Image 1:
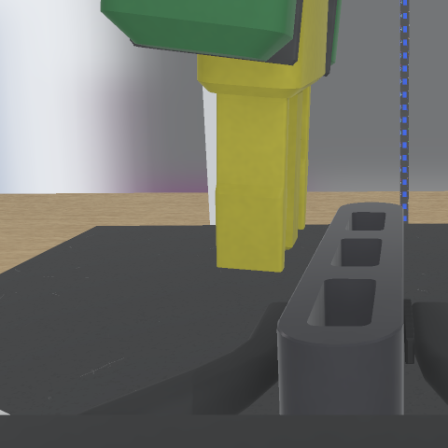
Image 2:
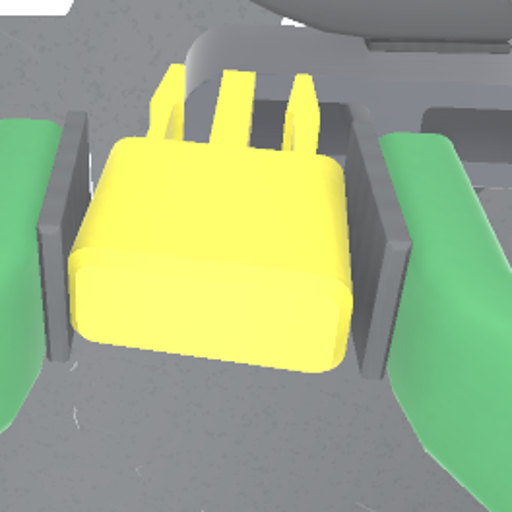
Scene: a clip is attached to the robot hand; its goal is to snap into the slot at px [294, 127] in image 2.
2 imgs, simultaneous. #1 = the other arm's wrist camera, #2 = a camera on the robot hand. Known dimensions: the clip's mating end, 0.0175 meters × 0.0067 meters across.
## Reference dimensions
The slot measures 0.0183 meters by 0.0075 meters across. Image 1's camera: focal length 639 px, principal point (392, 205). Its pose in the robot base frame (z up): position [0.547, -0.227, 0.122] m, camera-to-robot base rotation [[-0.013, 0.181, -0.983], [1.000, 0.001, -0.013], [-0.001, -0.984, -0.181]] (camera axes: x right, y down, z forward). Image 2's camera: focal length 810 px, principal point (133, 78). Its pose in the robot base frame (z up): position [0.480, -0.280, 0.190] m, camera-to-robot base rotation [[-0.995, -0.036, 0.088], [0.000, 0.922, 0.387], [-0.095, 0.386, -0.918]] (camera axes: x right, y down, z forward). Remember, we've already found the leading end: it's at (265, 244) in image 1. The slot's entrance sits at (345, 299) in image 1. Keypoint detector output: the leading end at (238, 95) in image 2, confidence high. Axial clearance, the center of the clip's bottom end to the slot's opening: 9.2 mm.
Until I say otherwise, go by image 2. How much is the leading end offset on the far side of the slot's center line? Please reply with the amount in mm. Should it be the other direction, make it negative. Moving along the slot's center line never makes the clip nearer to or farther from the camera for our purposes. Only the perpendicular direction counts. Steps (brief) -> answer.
Image 2: leading end at (238, 95), slot at (294, 127)
Image 1: leading end at (265, 244), slot at (345, 299)
Let g be the gap along the axis, d the offset away from image 2's camera, and s the offset to the right in image 2
s ≈ -6.0 mm
In image 2 it looks -4.7 mm out along the axis: 0.45 g + 0.89 d + 0.06 s = -4.7
In image 1 it looks 6.5 mm out along the axis: 0.95 g + 0.03 d + 0.32 s = 6.5
Solving: g = 9.2 mm, d = -9.5 mm
Final answer: -9.5
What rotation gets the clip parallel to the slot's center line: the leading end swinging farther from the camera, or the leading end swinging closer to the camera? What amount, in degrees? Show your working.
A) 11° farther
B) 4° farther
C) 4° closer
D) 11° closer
If it were straight, the clip would be seen about 24° from end-on
It's seen about 28° from end-on
Its rear end leans 28 - 24 = 4° farther from the camera, so its leading end points closer to the camera
Final answer: B
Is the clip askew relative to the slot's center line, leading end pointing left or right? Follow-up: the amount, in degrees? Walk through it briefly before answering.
Leading end at (238, 95)
30 mm back along its center line: (210, 267)
If it were straight, that would be at (247, 247)
The difference has a component of 39.9 px left
At about 12.4 px/mm, that's 39.9 / 12.4 = 3.2 mm
Its rear end leans asin(3.2 / 30) = 6° that way, so its leading end points right
Final answer: Right, 6°
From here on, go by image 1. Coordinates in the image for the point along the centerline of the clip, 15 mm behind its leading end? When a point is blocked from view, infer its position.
(268, 112)
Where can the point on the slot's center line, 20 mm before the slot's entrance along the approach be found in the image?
(342, 143)
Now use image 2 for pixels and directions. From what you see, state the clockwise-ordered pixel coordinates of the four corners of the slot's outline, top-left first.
(223, 97), (370, 104), (363, 156), (220, 150)
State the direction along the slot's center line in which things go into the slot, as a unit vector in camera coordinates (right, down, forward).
[0.10, -0.39, 0.92]
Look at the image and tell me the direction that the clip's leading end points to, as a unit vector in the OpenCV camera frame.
[0.19, -0.45, 0.87]
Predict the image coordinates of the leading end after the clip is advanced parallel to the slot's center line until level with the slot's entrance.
(236, 65)
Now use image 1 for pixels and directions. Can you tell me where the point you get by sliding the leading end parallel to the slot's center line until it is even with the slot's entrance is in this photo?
(268, 321)
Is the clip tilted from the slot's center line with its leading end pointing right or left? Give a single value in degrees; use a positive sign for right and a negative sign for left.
-4
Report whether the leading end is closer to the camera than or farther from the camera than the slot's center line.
Closer
